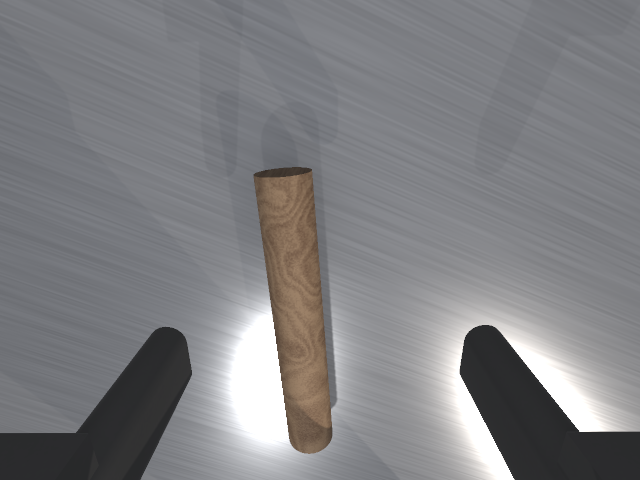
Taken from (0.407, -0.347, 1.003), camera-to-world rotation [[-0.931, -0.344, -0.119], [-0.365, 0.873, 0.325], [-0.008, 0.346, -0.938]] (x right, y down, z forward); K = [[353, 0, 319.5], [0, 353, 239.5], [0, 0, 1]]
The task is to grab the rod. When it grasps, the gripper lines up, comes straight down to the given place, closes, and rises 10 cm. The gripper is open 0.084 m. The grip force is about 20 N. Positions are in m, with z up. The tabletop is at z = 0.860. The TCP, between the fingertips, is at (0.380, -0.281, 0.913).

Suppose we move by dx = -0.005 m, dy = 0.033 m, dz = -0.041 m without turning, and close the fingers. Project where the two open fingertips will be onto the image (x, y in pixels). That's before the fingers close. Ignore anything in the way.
(214, 355) and (400, 354)

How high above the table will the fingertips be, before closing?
0.012 m

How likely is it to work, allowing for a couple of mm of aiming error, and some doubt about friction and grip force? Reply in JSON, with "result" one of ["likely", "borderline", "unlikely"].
{"result": "likely"}

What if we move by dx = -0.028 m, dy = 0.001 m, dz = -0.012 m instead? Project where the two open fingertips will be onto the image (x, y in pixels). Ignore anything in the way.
(278, 359) and (518, 357)

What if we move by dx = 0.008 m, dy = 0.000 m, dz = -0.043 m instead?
(206, 283) and (406, 282)
